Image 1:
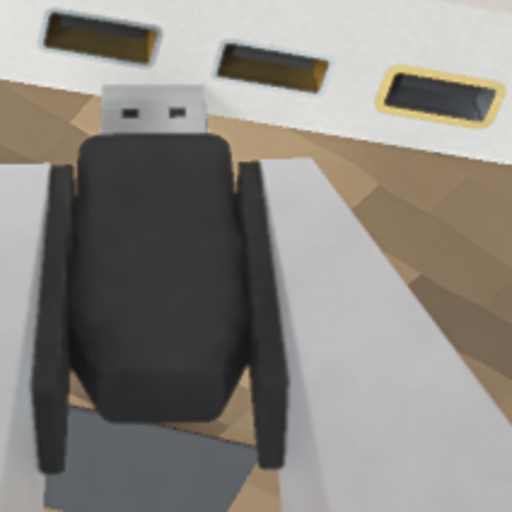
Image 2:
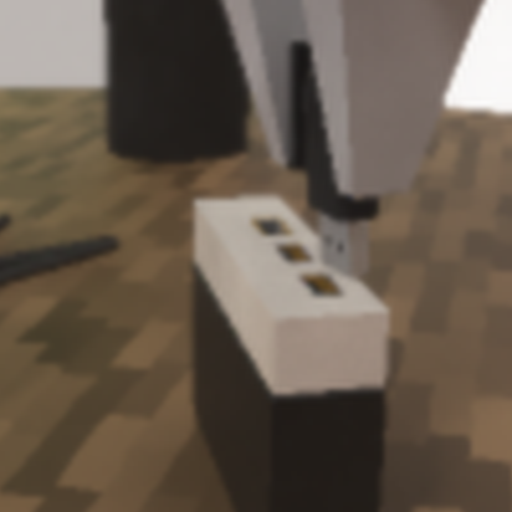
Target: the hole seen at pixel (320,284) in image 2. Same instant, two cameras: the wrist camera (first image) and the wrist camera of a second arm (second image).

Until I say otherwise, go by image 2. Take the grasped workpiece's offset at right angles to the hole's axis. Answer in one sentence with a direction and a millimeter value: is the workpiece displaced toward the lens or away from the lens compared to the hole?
It is displaced 9.5 mm away from the lens.
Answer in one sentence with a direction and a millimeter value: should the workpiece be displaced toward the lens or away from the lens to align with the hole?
It should be displaced 9.5 mm toward the lens.
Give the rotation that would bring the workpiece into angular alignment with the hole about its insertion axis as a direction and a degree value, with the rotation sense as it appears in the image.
clockwise 13 deg
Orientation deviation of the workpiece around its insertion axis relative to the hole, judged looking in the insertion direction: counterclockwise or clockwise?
counterclockwise
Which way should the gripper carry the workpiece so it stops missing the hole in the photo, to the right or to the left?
It should carry it to the left.
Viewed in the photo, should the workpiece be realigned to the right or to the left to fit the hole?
Left
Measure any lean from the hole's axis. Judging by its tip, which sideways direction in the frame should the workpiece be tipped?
Left
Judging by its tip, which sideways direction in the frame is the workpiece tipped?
Right
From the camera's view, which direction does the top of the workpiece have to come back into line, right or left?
Right
